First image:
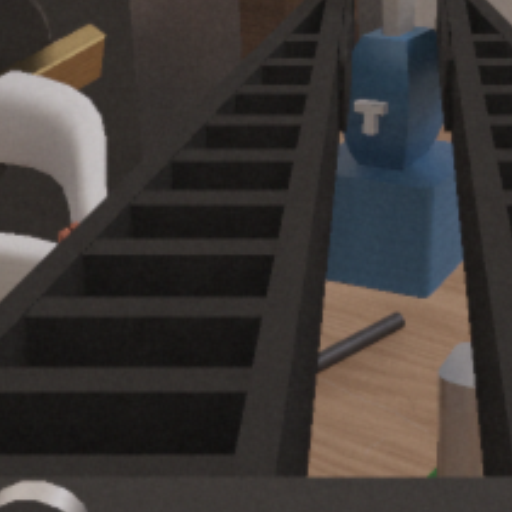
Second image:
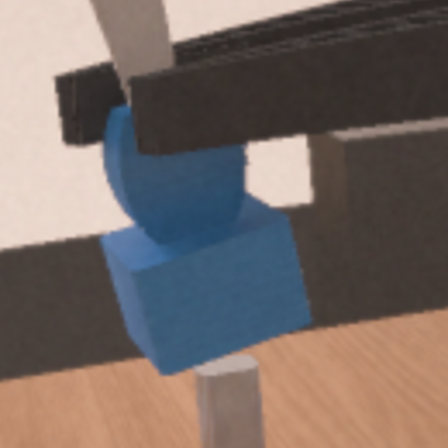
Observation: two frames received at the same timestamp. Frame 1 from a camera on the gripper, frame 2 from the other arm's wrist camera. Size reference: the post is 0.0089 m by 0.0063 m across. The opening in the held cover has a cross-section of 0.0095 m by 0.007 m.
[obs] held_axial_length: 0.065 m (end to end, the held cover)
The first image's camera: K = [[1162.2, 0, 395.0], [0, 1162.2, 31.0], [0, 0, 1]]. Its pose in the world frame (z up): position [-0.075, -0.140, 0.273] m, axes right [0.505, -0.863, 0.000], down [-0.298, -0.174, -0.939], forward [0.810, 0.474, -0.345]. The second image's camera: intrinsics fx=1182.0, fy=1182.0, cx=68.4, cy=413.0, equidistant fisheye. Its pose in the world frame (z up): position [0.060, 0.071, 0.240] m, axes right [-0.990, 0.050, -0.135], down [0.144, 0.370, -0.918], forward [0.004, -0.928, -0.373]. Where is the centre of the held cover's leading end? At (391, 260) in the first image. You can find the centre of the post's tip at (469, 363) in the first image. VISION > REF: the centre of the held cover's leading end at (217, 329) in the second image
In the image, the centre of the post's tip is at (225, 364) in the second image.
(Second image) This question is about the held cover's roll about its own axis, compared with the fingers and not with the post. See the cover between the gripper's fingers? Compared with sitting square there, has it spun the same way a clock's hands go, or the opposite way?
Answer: It has spun the same way as a clock's hands, by 22°.
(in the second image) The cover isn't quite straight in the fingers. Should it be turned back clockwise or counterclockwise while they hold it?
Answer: It should be turned back counterclockwise, 22 degrees.
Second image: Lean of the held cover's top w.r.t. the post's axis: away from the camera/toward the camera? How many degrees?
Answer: toward, 5 degrees
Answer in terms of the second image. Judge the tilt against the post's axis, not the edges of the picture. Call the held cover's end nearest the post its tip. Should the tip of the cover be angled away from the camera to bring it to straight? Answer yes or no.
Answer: no
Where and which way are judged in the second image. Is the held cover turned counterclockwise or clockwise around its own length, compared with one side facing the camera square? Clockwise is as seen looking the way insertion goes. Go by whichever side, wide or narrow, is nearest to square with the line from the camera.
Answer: counterclockwise
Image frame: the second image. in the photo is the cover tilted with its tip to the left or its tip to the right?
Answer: right
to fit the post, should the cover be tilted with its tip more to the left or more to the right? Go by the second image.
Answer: left
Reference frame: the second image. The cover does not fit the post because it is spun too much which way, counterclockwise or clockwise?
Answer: counterclockwise
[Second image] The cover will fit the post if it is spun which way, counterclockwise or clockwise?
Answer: clockwise
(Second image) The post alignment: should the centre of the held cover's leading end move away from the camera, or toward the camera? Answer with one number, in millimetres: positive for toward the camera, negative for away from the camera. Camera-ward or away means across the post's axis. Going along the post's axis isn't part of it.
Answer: -13
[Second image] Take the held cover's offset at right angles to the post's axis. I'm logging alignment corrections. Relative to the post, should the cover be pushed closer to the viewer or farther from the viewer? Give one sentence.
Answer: It should be pushed farther from the viewer.
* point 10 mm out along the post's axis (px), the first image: (471, 296)
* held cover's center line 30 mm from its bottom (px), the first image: (398, 37)
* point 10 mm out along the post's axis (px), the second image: (219, 297)
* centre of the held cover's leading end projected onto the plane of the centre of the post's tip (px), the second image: (224, 400)
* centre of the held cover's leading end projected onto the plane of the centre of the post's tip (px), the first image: (391, 324)
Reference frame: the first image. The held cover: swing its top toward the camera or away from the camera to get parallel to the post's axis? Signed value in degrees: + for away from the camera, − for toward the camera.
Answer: -9
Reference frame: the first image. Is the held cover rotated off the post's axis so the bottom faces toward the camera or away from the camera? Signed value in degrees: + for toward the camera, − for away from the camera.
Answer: 9
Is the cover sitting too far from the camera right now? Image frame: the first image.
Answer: Yes
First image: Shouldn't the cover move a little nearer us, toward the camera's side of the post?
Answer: Yes
